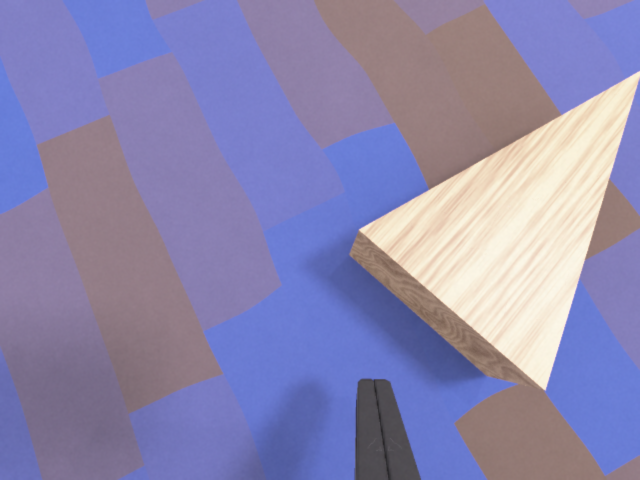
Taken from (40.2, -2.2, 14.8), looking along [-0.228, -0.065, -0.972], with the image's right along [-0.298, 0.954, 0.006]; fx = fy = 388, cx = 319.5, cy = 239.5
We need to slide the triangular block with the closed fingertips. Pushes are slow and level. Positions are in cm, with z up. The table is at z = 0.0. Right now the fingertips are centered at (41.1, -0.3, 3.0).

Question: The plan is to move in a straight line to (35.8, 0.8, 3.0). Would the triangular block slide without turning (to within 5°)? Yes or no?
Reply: No
